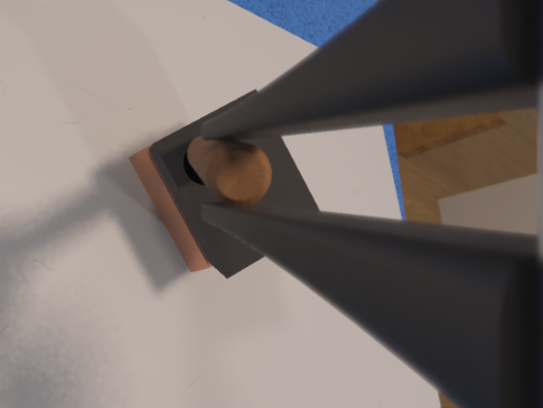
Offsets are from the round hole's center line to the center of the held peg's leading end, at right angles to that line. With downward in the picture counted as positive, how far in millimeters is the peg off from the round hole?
-3.8 mm
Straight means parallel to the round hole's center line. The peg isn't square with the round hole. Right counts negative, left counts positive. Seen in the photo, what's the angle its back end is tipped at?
5°
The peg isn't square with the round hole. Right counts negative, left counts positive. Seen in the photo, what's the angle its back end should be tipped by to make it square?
-5°
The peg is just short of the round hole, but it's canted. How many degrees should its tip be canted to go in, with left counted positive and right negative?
+5°
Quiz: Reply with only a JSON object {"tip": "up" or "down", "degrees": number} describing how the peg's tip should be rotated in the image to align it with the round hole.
{"tip": "down", "degrees": 7}
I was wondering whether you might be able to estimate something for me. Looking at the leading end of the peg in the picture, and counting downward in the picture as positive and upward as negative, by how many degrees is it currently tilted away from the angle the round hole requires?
-7°
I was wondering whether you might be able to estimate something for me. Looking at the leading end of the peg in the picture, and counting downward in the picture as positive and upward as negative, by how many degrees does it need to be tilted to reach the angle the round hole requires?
+7°
